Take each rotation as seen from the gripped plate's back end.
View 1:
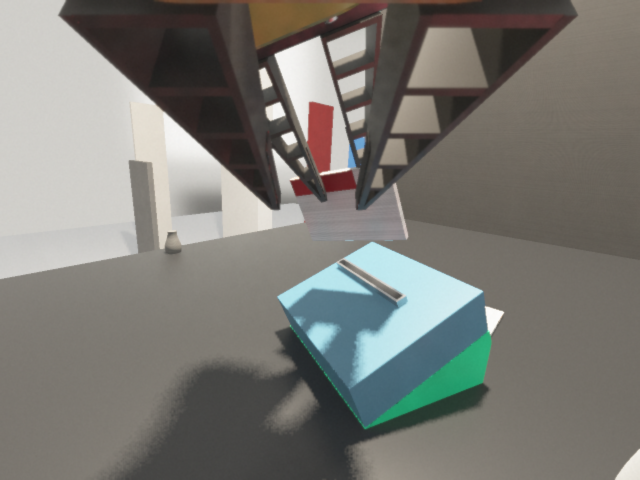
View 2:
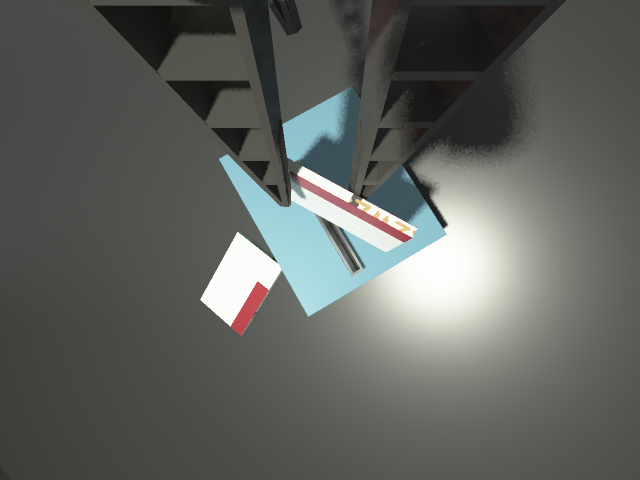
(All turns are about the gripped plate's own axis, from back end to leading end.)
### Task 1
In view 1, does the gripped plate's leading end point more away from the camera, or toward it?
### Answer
Away

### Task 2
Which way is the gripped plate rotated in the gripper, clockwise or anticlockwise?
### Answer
Clockwise
